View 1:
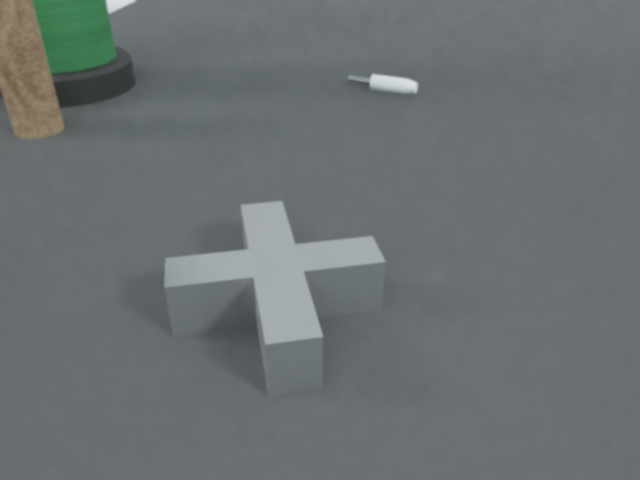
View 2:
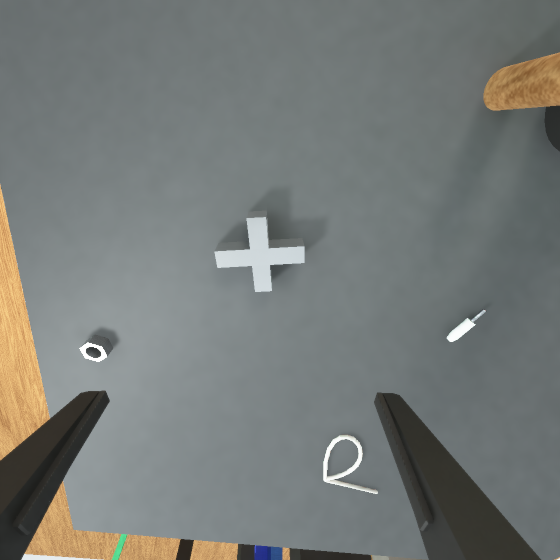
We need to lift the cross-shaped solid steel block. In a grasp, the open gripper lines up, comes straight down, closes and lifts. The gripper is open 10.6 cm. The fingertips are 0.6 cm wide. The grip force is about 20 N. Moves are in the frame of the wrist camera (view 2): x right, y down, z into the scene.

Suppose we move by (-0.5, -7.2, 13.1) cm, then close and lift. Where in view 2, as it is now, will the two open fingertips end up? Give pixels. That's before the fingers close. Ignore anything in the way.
(197, 249) and (317, 252)

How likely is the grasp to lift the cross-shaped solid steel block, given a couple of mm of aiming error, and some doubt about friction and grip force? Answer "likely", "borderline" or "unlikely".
borderline
